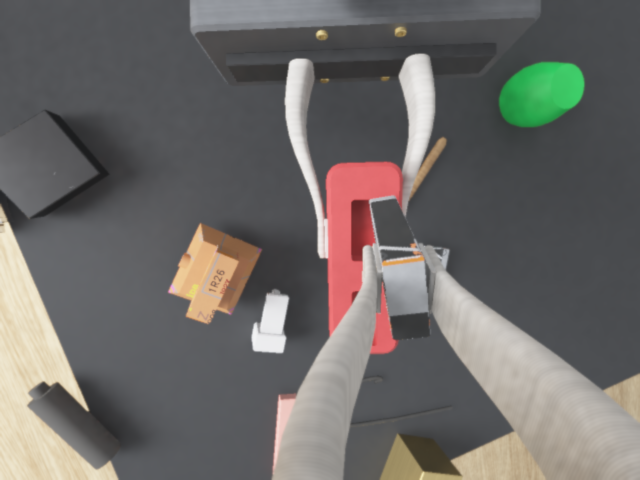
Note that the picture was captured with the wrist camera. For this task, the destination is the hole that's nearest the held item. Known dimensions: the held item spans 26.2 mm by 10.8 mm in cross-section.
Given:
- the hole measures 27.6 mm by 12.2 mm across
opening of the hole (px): [364, 231]
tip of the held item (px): [386, 226]
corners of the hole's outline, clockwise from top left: [350, 199], [379, 199], [378, 261], [351, 261]
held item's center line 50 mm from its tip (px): [404, 290]
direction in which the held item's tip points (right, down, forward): [0.08, -0.41, 0.91]
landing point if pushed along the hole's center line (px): [384, 225]
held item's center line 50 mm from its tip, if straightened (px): [416, 256]

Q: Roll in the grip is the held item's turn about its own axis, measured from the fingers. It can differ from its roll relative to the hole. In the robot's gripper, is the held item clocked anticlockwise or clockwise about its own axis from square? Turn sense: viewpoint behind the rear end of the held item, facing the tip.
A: anticlockwise

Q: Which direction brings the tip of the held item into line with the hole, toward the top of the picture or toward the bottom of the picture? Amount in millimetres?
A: down, 2.7 mm

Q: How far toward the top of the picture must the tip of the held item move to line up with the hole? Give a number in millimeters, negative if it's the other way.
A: -2.7

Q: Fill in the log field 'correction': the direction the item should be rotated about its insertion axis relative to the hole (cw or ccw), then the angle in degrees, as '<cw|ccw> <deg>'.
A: cw 9

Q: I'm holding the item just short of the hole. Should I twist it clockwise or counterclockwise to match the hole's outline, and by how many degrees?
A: Clockwise, 9 degrees.

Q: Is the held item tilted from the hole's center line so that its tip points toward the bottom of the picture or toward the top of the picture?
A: up

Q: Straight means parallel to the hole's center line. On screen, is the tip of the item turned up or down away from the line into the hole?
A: up

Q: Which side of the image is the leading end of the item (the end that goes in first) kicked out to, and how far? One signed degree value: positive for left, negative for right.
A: -3°
